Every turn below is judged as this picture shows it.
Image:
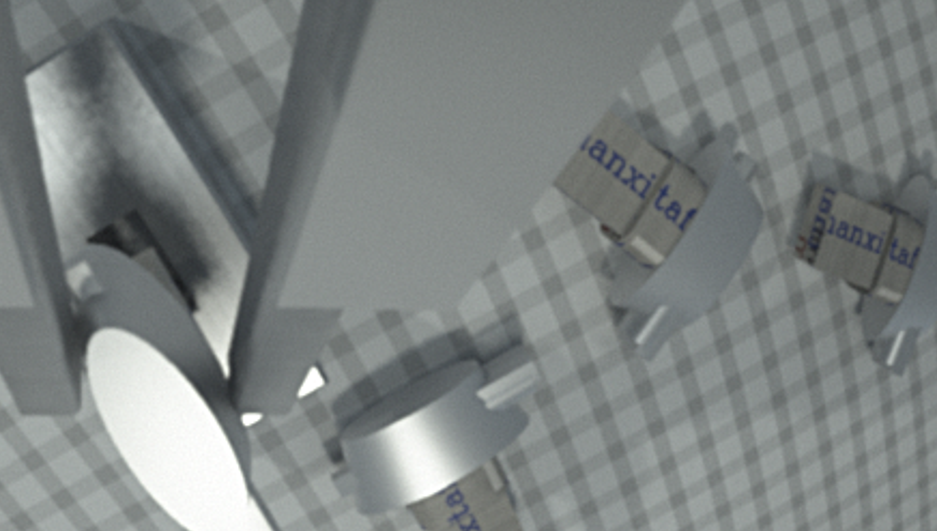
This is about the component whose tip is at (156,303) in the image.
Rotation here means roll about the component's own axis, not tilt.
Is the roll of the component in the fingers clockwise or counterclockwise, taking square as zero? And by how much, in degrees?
counterclockwise, 30°

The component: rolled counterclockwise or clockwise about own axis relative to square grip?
counterclockwise

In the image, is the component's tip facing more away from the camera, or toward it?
away
